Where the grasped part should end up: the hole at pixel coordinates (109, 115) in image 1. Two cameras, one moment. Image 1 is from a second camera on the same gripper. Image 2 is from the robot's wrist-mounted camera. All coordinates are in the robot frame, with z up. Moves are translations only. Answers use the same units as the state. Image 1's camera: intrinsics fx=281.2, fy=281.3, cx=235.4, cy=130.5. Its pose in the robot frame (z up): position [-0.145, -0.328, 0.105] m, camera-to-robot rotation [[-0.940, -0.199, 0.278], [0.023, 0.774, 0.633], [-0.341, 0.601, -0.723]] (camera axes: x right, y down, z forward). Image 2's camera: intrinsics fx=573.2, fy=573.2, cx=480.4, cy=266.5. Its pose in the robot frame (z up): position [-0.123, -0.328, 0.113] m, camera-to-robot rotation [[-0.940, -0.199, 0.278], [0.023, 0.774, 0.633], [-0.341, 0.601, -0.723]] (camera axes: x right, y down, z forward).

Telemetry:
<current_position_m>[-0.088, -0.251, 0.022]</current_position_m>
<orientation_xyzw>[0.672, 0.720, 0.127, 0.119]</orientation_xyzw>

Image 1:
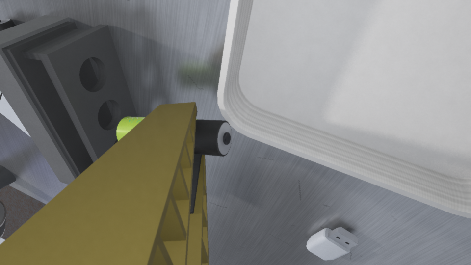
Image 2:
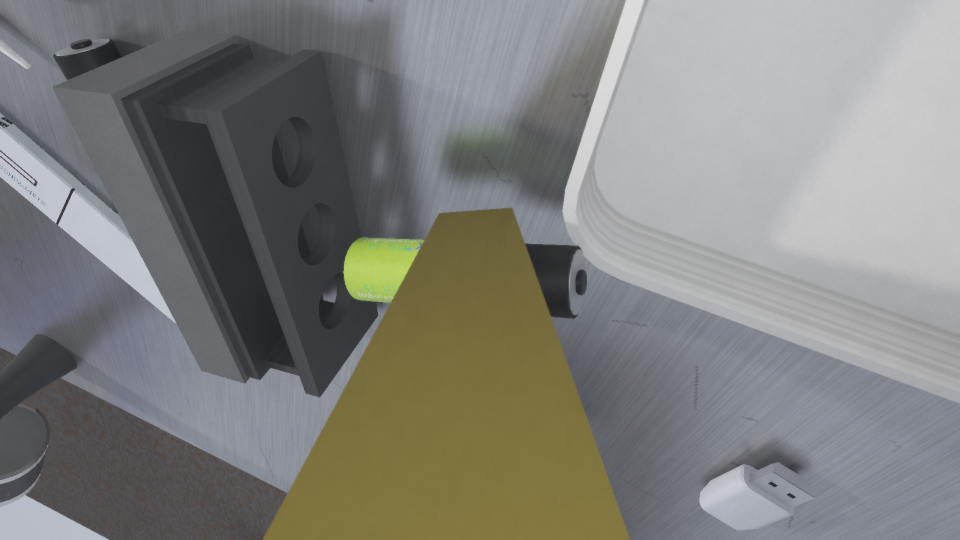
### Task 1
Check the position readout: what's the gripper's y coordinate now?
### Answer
-0.251

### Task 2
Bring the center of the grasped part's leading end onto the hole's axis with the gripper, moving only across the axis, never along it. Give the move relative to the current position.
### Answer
[0.000, 0.000, -0.008]

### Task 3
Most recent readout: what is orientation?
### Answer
[0.672, 0.720, 0.127, 0.119]
